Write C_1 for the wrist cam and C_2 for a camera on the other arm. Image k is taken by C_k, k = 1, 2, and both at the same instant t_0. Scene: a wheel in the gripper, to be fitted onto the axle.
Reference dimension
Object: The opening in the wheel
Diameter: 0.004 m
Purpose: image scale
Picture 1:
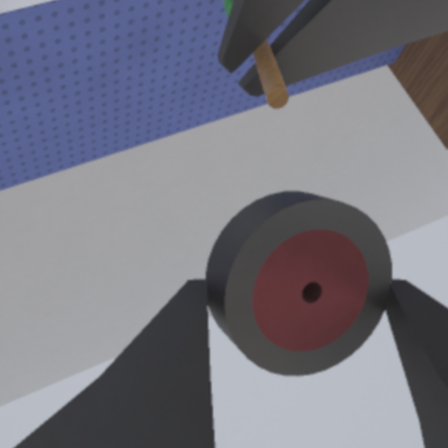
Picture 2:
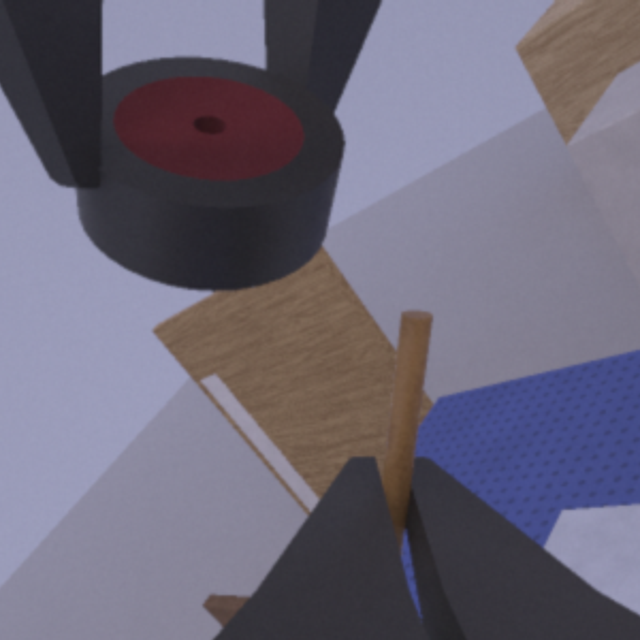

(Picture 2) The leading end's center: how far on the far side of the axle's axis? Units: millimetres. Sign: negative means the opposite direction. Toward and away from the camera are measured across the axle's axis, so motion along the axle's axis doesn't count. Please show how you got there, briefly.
Picture 2: leading end at (204, 213), axle at (417, 314)
Picture 1: leading end at (282, 274), axle at (277, 98)
Let g be the gap along the axis, d the offset away from picture 2's camera, and s the offset to the right in picture 2
s ≈ -26.8 mm
In picture 2 it looks 11.0 mm out along the axis: 0.97 g + 0.24 d + 0.04 s = 11.0
In picture 1 it looks -10.1 mm across the axis (right is positive): -0.97 d - 0.25 s = -10.1
Solving: g = 8.2 mm, d = 17.3 mm
=> 17.3
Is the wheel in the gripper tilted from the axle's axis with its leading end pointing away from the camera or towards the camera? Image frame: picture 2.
away
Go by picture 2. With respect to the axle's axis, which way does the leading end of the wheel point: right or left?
left
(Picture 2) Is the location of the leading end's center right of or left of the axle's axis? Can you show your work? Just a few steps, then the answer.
Leading end at (204, 213), axle at (417, 314)
Gap along the axis ≈ 8.1 mm
Pushed straight on, it lands at (204, 276)
Its miss has a component of 212.2 px left
Scale that way ≈ 7.92 px/mm
Offset = 212.2 / 7.92 = 26.8 mm
=> left
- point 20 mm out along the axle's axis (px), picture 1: (297, 153)
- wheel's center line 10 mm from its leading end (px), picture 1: (306, 289)
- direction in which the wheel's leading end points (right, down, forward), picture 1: [-0.27, -0.33, 0.90]
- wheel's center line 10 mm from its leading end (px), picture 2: (208, 140)
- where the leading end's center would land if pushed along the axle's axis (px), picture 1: (277, 250)
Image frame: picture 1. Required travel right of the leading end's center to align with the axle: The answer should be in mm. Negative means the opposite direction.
7.3
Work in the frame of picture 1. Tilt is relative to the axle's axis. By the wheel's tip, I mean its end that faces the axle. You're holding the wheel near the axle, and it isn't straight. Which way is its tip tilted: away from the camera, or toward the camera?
away
